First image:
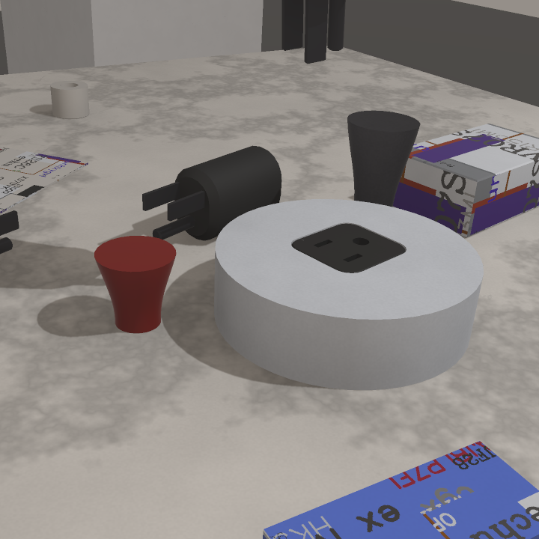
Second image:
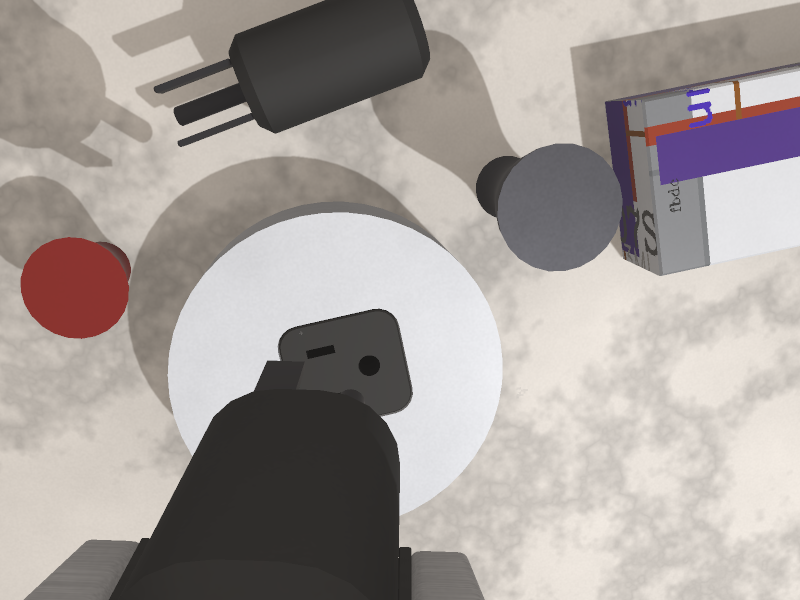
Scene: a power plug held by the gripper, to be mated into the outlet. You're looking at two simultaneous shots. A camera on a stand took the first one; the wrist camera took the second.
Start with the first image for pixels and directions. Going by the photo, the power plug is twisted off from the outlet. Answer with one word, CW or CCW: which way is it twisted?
CW
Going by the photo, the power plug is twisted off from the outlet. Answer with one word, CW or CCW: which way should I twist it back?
CCW
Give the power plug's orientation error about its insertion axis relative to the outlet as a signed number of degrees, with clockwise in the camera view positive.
13°
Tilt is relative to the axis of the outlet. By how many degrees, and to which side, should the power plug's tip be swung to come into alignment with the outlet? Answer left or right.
2 degrees, left
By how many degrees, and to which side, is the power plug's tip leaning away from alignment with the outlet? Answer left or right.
2 degrees, right
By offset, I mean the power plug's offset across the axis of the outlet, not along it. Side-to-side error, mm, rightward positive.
-14.7 mm
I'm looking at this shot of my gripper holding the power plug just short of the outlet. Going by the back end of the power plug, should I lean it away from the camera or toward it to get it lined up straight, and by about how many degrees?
Away from the camera, 8°
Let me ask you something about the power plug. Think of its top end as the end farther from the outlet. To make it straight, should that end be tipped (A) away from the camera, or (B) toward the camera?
A
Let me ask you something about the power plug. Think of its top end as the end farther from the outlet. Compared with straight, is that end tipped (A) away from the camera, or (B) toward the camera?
B
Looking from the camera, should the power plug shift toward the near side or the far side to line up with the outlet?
Near side
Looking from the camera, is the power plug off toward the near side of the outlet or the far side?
Far side
